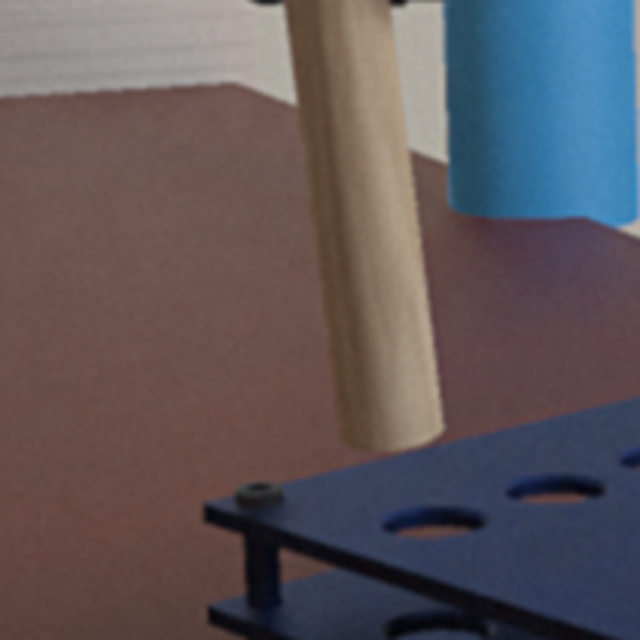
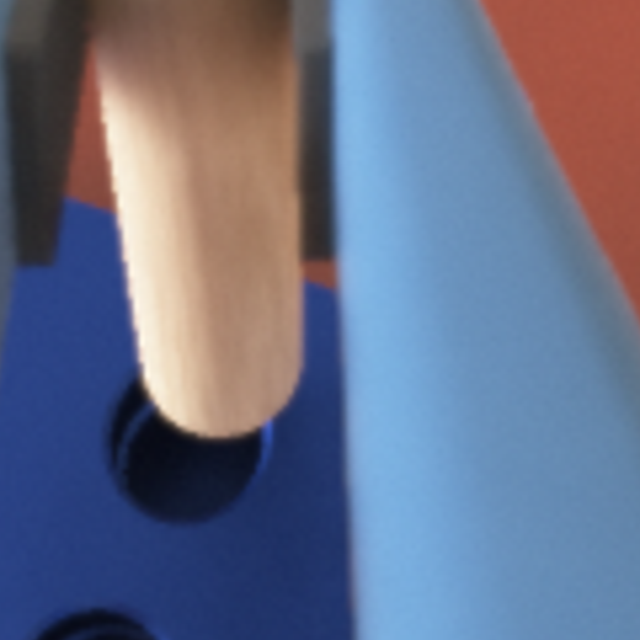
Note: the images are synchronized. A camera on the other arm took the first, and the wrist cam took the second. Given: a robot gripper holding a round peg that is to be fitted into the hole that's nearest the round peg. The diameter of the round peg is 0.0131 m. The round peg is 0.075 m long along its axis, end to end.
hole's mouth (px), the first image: [433, 521]
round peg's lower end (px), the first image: [391, 432]
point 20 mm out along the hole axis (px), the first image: [427, 365]
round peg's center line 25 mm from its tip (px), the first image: [367, 242]
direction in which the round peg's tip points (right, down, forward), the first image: [0.12, 0.98, 0.16]
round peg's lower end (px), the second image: [222, 355]
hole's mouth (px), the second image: [186, 433]
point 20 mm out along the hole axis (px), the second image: [171, 375]
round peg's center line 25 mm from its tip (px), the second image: [210, 221]
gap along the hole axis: 0.0119 m
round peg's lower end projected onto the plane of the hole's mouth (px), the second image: [229, 391]
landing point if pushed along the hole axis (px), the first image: [395, 524]

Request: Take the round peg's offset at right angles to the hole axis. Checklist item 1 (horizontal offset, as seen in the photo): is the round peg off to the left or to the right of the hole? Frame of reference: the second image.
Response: Right

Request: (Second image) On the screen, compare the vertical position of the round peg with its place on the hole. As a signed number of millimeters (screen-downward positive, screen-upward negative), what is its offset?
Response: -3.5 mm

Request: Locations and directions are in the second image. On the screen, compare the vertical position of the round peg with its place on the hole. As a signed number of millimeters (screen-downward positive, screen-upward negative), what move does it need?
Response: +3.5 mm

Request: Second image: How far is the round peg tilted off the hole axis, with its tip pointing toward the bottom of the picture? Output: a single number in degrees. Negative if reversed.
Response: 8

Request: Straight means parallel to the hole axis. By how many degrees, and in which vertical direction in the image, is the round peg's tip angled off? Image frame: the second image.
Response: 8° down

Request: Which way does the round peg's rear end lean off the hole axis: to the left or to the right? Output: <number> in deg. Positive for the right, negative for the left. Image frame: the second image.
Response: 1

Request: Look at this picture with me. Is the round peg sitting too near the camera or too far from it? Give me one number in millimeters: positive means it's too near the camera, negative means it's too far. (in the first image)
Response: +1.1 mm

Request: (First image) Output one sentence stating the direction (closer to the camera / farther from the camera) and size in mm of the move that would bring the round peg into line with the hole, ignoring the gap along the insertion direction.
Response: Move it 1.1 mm farther from the camera.
